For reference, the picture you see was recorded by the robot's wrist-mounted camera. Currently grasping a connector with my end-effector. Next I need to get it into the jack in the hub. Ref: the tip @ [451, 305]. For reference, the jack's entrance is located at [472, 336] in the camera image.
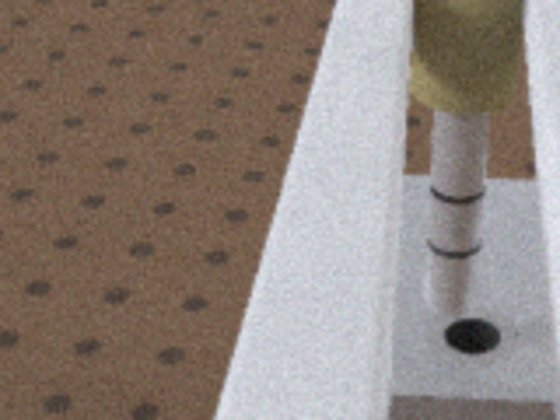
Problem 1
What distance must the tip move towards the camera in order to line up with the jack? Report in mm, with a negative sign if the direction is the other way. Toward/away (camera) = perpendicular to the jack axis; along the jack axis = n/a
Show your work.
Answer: Tip at [451, 305], jack at [472, 336]
Gap along the axis ≈ 6.1 mm
Pushed straight in, it lands at [449, 345]
Its miss has a component of 10.0 px towards the camera
Scale that way ≈ 5.23 px/mm
Offset = 10.0 / 5.23 = 1.9 mm
=> -1.9
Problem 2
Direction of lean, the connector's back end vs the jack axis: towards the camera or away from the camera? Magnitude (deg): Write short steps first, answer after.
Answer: If it were straight, the connector would be seen about 53° from end-on
It's seen about 53° from end-on
Its back end leans 53 - 53 = 0°
=> 0°
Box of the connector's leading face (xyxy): [433, 293, 469, 316]
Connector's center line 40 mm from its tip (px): [468, 6]
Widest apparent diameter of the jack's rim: 57 px
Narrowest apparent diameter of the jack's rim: 37 px
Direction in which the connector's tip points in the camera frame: [-0.08, 0.90, 0.43]
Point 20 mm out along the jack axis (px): [481, 200]
